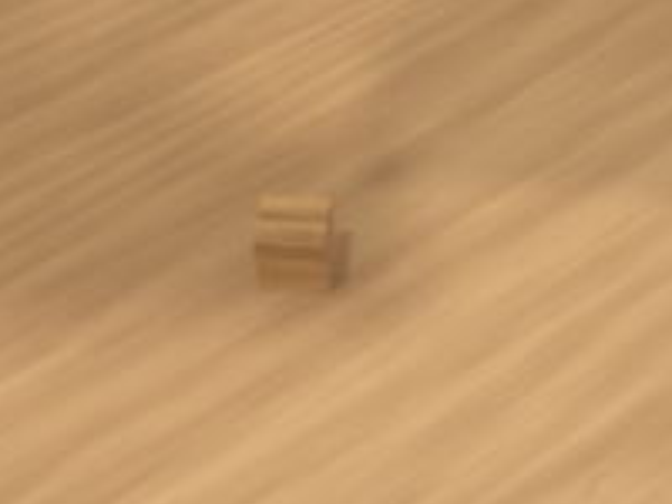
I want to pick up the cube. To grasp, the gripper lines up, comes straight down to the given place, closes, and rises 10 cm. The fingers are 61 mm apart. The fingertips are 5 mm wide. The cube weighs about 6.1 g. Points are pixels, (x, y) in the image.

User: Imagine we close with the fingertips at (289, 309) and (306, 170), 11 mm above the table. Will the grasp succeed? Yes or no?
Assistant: Yes
